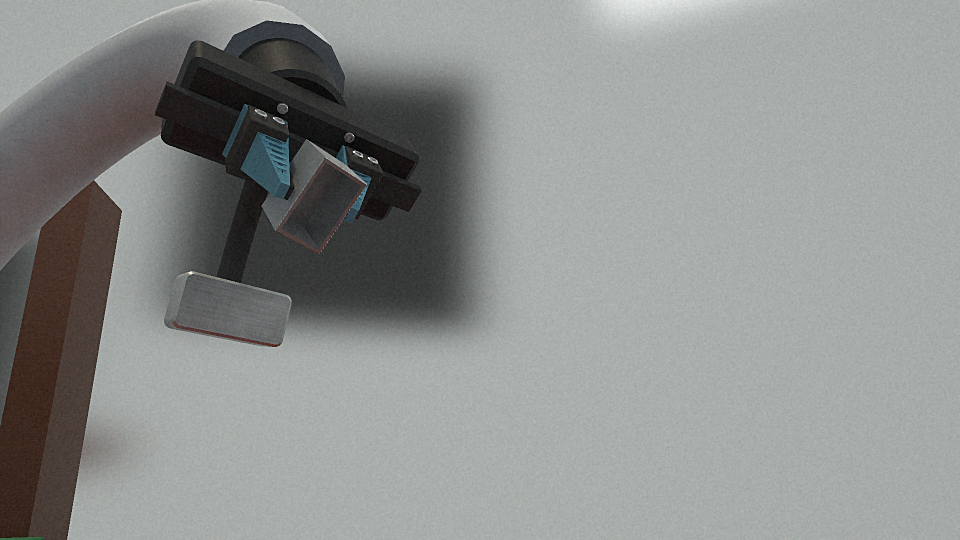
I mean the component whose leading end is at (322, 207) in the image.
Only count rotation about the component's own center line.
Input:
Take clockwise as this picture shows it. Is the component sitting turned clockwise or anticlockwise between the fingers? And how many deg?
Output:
Clockwise, 11°

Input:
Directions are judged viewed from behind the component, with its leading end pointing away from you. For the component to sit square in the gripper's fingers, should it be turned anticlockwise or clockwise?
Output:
Clockwise

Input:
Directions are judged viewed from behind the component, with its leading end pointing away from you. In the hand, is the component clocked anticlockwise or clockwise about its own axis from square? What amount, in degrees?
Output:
Anticlockwise, 11°
